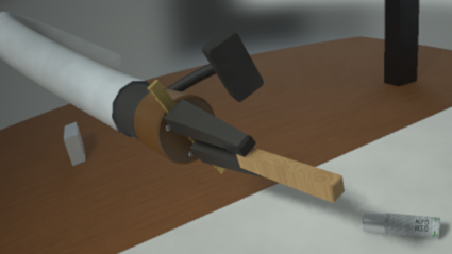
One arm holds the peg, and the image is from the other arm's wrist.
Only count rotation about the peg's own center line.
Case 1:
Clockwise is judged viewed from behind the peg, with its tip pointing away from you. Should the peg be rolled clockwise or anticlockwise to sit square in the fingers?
Clockwise
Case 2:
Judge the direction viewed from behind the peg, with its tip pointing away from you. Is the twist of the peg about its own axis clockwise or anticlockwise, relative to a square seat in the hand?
Anticlockwise
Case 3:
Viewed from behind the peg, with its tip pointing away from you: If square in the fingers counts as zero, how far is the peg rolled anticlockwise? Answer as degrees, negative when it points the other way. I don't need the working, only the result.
+20.5
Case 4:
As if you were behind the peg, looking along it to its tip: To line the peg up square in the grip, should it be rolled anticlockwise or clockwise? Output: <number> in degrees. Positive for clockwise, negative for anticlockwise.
+20.5
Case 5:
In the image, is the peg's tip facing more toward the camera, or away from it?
Toward
